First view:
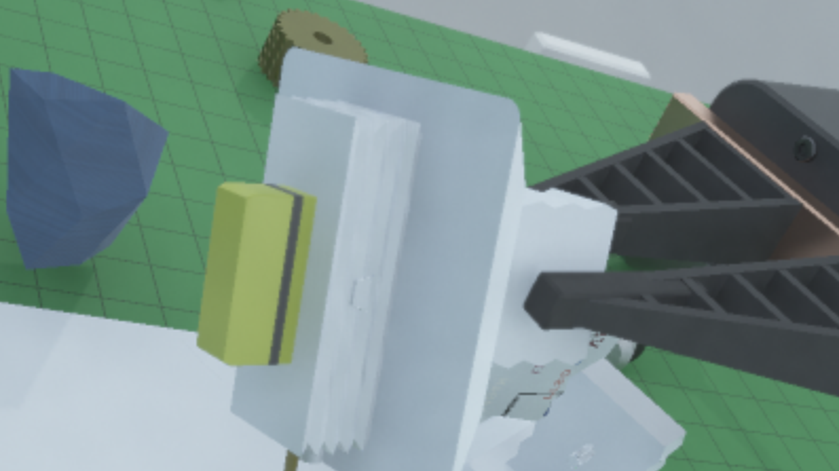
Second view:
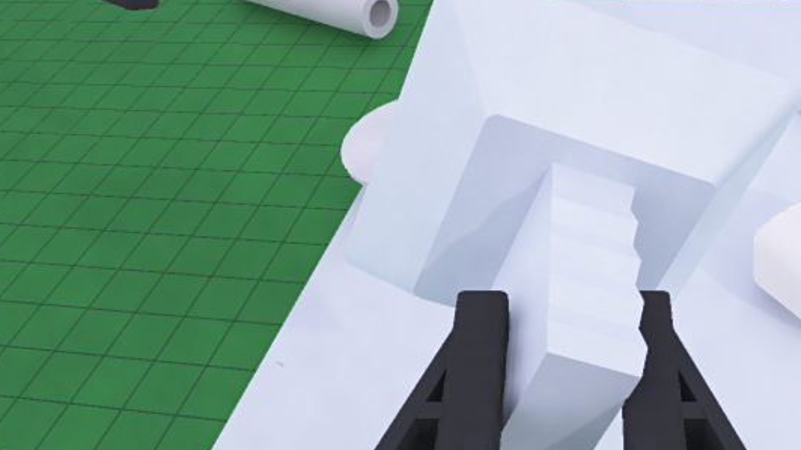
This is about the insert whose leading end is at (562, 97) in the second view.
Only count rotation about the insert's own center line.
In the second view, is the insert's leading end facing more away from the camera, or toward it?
Away

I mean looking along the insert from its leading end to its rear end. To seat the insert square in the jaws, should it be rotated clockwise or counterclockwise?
Clockwise

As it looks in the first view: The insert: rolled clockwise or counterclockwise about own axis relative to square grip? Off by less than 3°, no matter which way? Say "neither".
Counterclockwise

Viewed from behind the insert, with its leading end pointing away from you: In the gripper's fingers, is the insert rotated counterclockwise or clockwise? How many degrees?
Clockwise, 22°
